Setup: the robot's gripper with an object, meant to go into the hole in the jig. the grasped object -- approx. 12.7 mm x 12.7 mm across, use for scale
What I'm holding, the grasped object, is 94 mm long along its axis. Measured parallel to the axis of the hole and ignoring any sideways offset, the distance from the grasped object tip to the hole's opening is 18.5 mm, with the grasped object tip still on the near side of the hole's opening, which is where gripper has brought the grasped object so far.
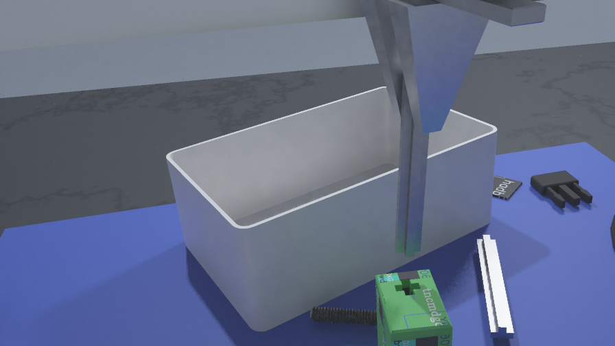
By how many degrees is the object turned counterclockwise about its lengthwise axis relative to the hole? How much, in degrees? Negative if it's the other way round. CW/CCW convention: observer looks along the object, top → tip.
0
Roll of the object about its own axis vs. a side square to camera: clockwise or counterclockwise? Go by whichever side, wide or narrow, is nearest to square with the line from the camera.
counterclockwise
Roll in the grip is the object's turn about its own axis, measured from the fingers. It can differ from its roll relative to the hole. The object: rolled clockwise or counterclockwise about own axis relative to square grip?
clockwise
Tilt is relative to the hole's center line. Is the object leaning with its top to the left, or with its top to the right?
Top to the right
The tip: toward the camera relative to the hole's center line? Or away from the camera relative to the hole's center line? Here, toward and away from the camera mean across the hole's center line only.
away
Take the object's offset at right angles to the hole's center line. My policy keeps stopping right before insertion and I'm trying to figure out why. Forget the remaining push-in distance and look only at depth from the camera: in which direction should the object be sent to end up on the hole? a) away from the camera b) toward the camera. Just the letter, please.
b
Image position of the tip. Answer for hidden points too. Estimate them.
(407, 249)
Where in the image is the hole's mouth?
(407, 286)
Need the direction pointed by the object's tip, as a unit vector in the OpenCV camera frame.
[0.03, 0.88, 0.48]
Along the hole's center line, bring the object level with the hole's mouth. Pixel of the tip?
(407, 277)
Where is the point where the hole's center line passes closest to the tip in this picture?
(407, 258)
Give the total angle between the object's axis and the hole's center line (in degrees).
3 degrees
